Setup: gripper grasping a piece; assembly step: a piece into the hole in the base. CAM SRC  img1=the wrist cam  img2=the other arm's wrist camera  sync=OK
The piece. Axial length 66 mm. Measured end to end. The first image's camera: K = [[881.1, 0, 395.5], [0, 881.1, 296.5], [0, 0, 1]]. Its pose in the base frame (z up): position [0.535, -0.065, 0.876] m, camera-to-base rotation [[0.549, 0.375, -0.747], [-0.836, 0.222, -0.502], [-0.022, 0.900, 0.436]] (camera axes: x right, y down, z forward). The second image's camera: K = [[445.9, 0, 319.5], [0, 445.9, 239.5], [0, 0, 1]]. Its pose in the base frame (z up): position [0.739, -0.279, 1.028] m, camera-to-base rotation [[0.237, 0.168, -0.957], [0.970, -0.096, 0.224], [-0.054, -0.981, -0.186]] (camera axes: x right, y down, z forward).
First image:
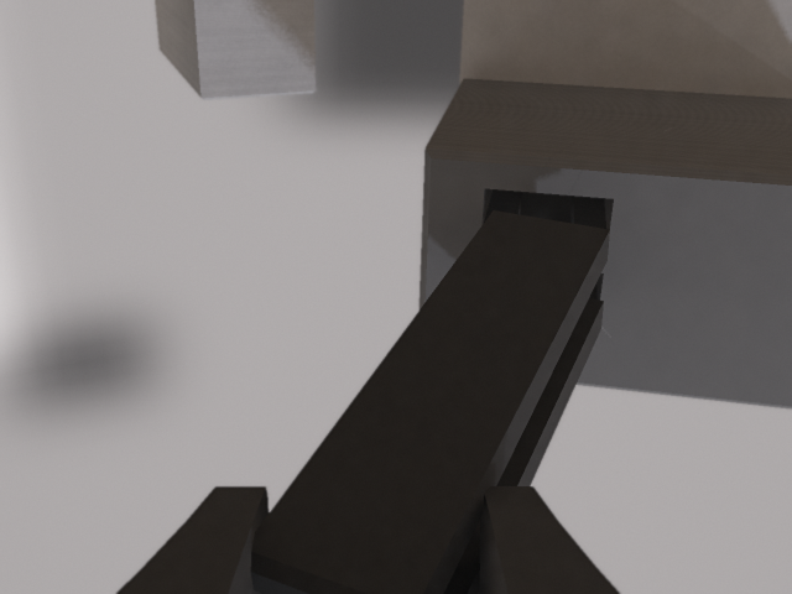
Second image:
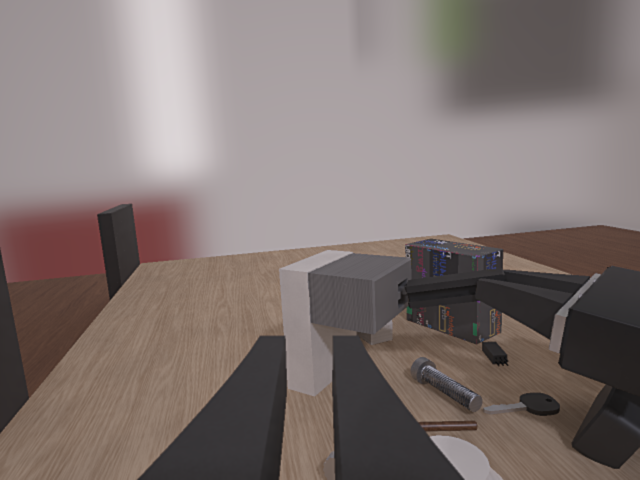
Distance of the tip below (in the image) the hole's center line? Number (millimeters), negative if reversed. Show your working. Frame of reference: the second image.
Tip at (407, 294), hole at (402, 293)
Gap along the axis ≈ 4.4 mm
Pushed straight in, it lands at (402, 293)
Its miss has a component of 0.5 px down in the image
Scale that way ≈ 1.37 px/mm
Offset = 0.5 / 1.37 = 0.4 mm
=> 0.4
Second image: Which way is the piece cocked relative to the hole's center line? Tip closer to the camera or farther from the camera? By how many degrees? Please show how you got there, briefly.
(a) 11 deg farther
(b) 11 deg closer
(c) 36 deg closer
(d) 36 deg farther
If it were straight, the piece would be seen about 69° from end-on
It's seen about 80° from end-on
Its back end leans 80 - 69 = 11° farther from the camera, so its tip points closer to the camera
=> b
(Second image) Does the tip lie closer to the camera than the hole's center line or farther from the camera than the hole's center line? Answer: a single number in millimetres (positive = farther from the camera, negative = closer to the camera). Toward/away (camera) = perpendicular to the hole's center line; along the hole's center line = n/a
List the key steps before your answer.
The second image: tip at (407, 294), hole at (402, 293)
The first image: tip at (550, 266), hole at (542, 252)
Let g be the gap along the axis, d the offset away from the second image's camera, and s the offset downward in the second image
s ≈ 0.3 mm
In the second image it looks 3.6 mm out along the axis: 0.93 g + 0.36 d = 3.6
In the first image it looks 1.3 mm across the axis (right is positive): -0.94 d + 0.34 s = 1.3
Solving: g = 4.4 mm, d = -1.3 mm
=> -1.3
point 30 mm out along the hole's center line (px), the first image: (533, 349)
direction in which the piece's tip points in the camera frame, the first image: [0.42, -0.53, 0.73]
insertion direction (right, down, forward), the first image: [0.18, -0.42, 0.89]
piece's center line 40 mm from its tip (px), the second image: (465, 287)
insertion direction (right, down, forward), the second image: [-0.84, -0.05, 0.54]
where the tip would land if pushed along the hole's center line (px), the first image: (551, 254)
